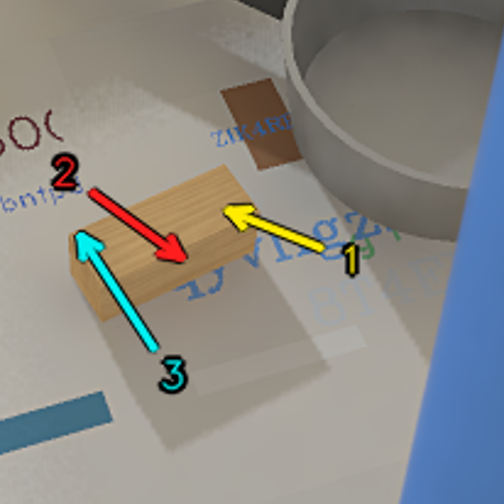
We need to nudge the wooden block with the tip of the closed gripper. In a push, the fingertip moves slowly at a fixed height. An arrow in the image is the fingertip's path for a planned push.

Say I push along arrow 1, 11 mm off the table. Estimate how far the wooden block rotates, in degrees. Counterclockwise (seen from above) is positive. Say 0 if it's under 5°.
22
